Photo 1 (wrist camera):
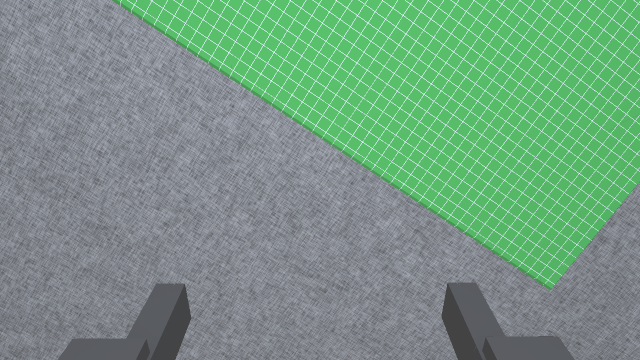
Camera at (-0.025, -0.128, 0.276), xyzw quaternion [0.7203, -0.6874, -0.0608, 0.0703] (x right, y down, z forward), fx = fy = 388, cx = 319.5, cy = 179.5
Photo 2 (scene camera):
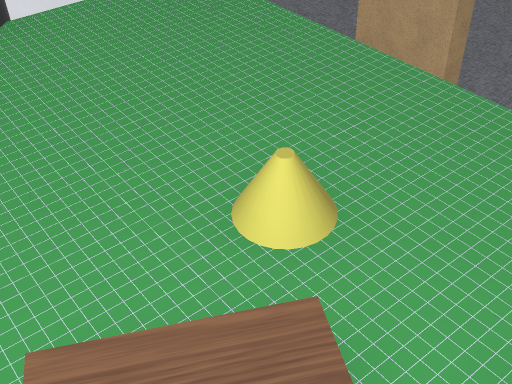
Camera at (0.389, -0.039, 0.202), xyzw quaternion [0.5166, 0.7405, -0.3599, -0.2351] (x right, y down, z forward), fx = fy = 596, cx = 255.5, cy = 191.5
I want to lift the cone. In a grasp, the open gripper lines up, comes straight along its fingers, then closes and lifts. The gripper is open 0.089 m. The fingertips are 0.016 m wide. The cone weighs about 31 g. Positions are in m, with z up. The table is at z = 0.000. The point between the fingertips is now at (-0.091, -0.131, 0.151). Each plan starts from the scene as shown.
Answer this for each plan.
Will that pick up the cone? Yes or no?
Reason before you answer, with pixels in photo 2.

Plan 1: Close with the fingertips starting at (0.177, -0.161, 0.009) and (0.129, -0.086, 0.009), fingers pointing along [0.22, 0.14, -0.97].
Open fingertips: (191, 187) and (355, 163)
Their height above the table: 0.009 m
Way in: clear.
The fingers overlap it by 0.010 m from their tips.
They meet a corner or a slope.
That's too steep for friction to hold.
Answer: No

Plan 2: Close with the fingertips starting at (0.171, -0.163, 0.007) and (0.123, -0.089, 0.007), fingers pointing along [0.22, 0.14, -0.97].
Open fingertips: (192, 183) and (352, 159)
Their height above the table: 0.007 m
Way in: clear.
The fingers overlap it by 0.004 m from their tips.
They only catch its edge, so the first finger pushes it aside.
Answer: No
